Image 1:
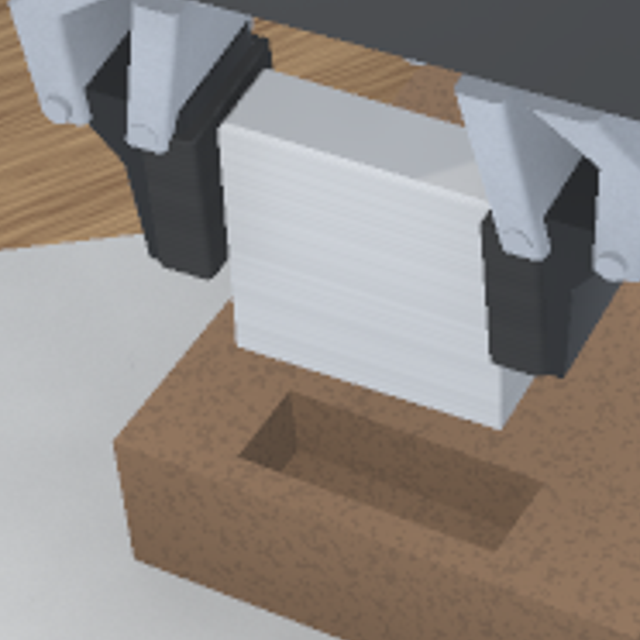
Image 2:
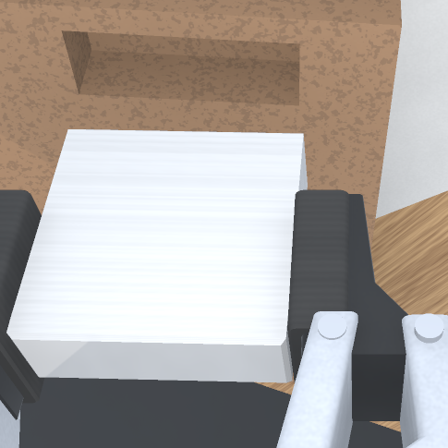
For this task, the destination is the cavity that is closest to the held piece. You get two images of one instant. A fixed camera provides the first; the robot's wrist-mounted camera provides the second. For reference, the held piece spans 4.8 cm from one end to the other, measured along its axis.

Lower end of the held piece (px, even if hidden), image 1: (389, 360)
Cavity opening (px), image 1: (390, 469)
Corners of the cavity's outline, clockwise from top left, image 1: (289, 389), (544, 482), (494, 552), (237, 456)
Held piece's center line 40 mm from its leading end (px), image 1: (380, 173)
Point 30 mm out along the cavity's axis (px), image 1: (376, 339)
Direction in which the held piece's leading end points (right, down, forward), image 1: [-0.02, 0.69, 0.72]
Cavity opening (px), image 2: (185, 69)
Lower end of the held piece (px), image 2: (192, 154)
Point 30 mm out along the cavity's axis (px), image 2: (166, 175)
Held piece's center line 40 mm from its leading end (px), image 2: (161, 322)
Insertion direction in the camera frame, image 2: [0.00, -0.81, 0.58]
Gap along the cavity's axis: 17.6 mm
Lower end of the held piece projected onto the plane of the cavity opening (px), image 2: (202, 96)
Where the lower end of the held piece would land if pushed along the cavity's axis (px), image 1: (396, 435)
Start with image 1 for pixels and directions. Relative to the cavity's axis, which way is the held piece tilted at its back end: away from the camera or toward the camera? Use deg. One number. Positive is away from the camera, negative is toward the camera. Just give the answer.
1
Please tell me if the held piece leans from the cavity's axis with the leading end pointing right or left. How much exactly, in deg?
Left, 2°
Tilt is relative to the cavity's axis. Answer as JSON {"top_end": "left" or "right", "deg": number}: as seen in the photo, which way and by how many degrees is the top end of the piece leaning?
{"top_end": "right", "deg": 2}
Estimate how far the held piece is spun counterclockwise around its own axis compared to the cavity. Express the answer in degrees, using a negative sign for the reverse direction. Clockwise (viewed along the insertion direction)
4
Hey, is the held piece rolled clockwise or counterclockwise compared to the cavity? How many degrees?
Counterclockwise, 4°
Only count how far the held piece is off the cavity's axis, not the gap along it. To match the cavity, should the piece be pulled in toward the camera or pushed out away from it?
Pulled in
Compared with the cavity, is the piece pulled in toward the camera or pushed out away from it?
Pushed out
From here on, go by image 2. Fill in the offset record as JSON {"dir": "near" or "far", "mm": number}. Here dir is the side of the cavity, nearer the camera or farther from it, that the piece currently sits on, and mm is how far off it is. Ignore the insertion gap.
{"dir": "far", "mm": 6.3}
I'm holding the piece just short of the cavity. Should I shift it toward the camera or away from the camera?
I should shift it toward the camera.
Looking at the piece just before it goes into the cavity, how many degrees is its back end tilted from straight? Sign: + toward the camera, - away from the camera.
-2°
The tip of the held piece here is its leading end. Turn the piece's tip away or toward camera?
away
